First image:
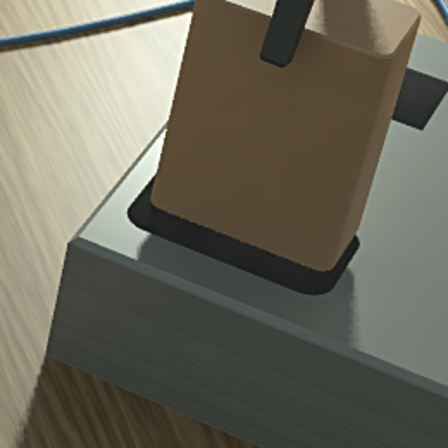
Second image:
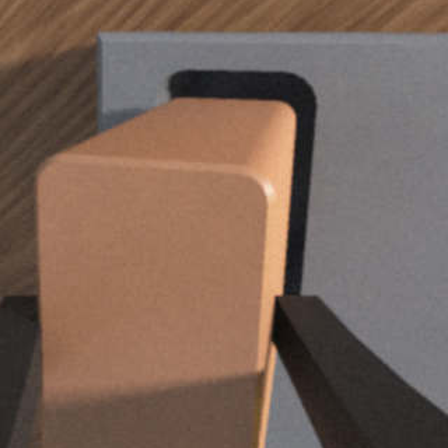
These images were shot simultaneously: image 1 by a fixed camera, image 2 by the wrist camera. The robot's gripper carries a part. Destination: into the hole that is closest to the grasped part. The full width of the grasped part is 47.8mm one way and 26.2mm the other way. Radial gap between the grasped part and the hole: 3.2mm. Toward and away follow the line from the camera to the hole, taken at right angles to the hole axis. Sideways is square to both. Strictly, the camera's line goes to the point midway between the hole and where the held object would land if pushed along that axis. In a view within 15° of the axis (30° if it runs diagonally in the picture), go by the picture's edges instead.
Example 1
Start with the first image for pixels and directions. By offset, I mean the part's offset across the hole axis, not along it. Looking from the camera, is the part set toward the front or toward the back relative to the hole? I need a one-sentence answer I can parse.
It is set toward the front.

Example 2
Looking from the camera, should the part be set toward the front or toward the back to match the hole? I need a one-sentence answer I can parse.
It should be set toward the back.

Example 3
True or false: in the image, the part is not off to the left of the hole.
True

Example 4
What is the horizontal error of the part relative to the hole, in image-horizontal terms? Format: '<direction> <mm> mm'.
right 1.8 mm

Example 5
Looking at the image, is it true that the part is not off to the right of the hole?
No
